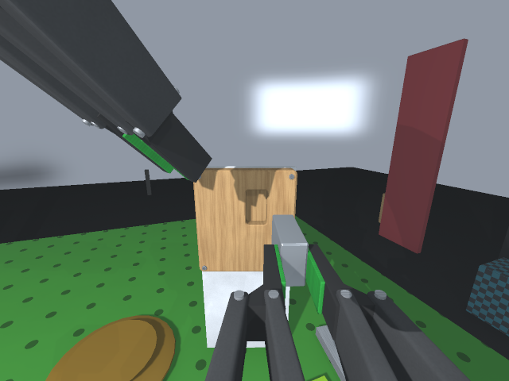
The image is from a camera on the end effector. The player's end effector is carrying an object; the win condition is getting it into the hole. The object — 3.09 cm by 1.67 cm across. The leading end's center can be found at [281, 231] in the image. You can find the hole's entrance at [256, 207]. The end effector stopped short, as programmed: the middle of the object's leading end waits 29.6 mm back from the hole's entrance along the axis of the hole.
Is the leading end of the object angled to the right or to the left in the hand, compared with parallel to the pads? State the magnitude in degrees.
Left, 1.6°
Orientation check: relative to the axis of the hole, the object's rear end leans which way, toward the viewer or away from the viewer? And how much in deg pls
Away, 1.6°
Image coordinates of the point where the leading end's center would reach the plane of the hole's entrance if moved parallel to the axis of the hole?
[277, 217]
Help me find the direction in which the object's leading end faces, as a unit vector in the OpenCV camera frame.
[-0.04, -0.28, 0.96]
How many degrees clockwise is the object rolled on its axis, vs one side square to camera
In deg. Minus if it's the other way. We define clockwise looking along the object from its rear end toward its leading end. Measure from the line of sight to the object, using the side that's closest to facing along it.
19.0
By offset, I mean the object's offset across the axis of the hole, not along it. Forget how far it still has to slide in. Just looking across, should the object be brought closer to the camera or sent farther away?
closer
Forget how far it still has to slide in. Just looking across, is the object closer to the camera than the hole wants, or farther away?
farther away
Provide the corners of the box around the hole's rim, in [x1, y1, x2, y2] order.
[245, 190, 267, 224]
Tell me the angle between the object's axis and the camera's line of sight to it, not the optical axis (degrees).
28.6°
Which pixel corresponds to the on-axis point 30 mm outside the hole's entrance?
[257, 220]
